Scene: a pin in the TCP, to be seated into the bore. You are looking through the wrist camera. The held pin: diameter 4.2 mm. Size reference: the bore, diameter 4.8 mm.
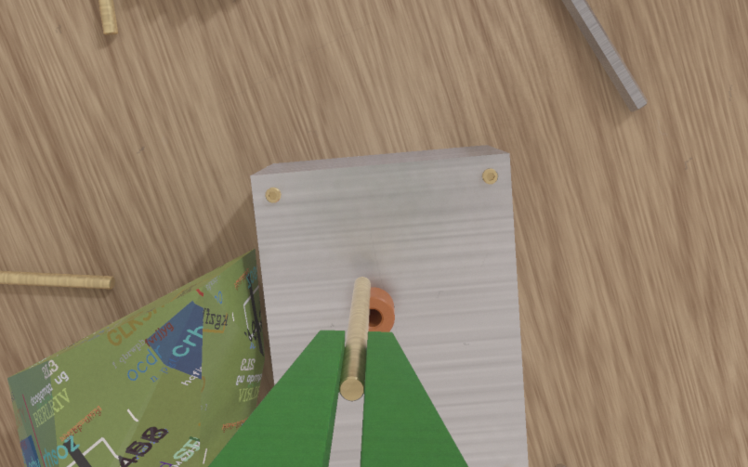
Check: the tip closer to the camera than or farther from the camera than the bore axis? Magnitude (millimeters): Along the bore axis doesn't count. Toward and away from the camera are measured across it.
closer, 9 mm
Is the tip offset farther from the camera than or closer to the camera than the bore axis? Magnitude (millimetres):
closer, 9 mm
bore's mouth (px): (372, 318)
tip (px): (362, 284)
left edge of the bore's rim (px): (363, 317)
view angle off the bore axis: 19°
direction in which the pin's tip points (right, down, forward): [0.00, -0.14, 0.99]
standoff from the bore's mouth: 1 mm
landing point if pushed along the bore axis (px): (362, 283)
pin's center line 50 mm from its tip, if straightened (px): (354, 364)
